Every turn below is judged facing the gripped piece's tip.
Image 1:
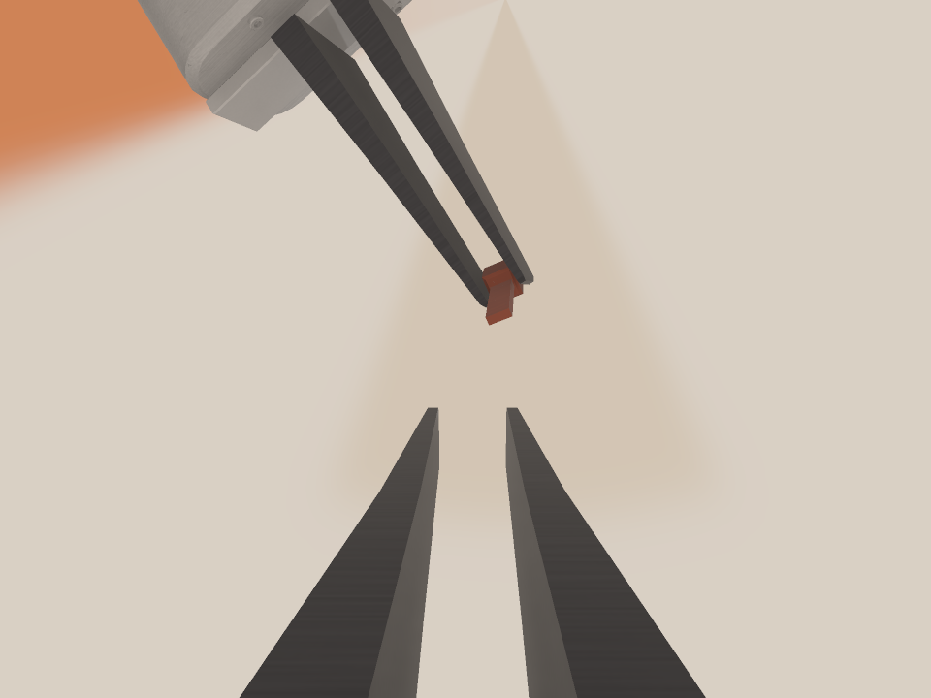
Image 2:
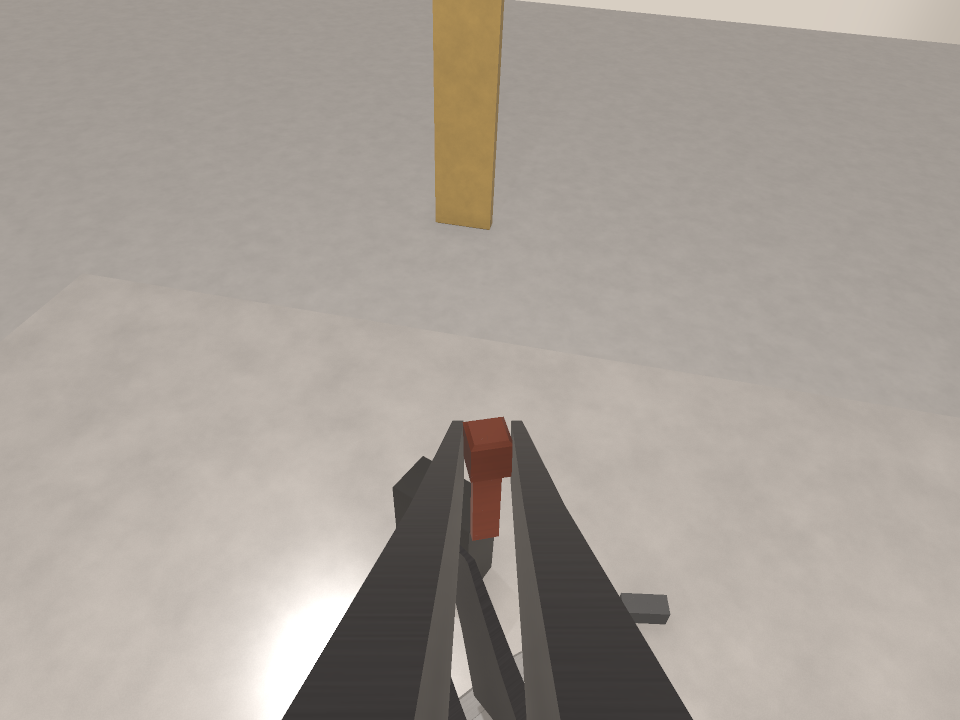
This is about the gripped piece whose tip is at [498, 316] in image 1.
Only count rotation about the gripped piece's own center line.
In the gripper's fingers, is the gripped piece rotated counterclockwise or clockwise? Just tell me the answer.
Clockwise
